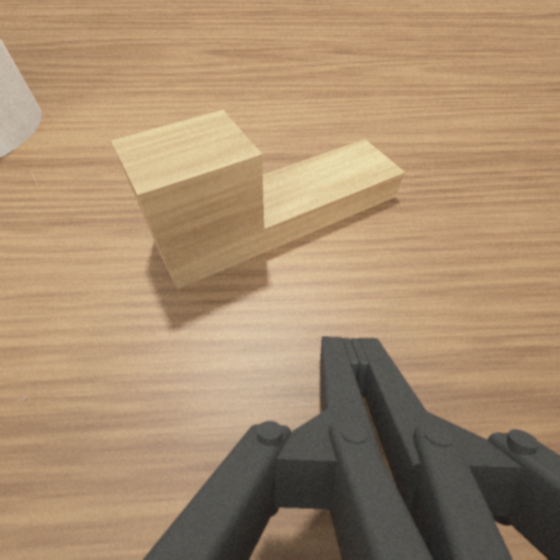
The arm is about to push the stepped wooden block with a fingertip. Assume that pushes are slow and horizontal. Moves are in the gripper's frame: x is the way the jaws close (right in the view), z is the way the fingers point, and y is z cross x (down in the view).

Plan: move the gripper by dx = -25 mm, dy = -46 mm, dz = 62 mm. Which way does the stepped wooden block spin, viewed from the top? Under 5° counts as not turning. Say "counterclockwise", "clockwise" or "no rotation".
counterclockwise
